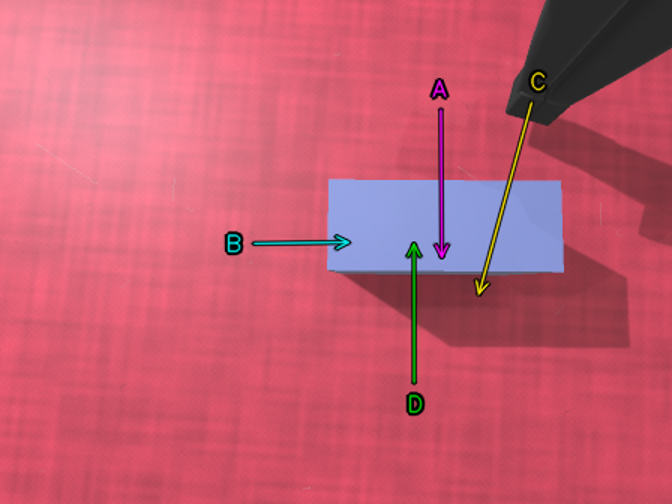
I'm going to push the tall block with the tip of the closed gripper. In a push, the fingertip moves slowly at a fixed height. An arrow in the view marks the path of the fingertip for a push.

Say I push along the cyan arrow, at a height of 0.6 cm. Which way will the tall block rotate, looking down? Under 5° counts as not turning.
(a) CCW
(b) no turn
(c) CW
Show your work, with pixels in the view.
The push goes from (253, 243) to (348, 242).
In the view, it goes mostly right.
The center of mass is at (432, 235). Projected to the push's height, it's at (424, 241).
The push's line passes through the center of mass.
Pushing right, through the center of mass, slides it with almost no turn.
Answer: b
